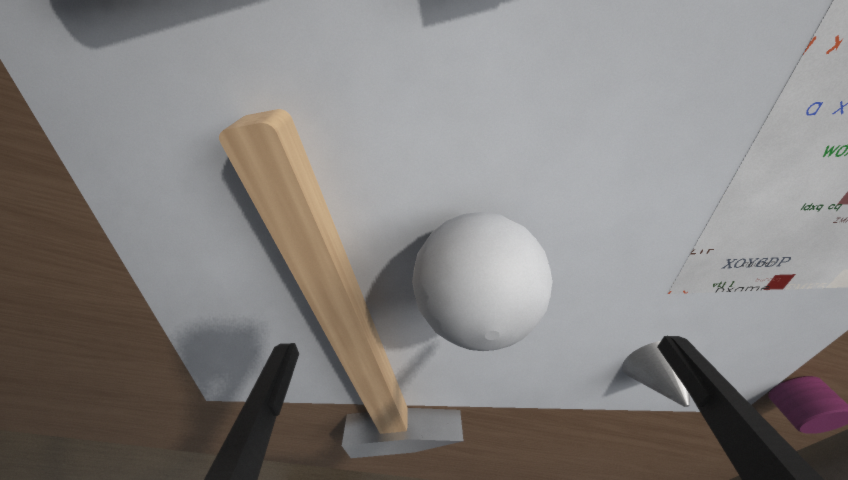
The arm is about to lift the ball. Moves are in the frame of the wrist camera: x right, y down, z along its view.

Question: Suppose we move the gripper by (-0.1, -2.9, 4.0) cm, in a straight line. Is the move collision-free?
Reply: Yes.
